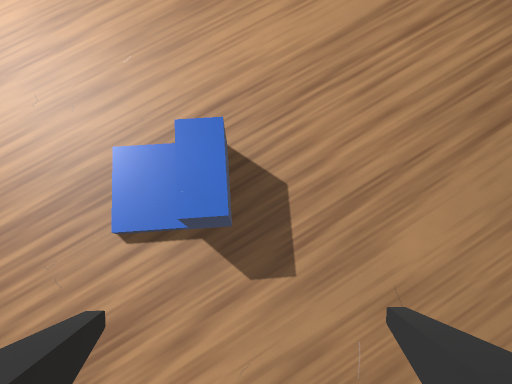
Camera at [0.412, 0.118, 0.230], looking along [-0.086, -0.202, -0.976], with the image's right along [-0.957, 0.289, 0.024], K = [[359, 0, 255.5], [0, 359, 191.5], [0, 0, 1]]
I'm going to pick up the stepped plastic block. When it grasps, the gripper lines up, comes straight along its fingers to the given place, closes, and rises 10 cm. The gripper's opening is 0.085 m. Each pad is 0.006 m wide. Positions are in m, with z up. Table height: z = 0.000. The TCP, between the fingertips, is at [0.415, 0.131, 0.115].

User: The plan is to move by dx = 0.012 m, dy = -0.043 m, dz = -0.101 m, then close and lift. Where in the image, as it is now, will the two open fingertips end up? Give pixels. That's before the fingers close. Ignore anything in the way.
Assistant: [136, 230] and [278, 229]

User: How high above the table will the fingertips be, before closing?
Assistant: 0.014 m

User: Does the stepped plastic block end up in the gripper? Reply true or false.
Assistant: false

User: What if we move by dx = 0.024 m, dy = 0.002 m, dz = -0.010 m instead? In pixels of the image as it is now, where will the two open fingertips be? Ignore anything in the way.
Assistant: [43, 342] and [307, 338]
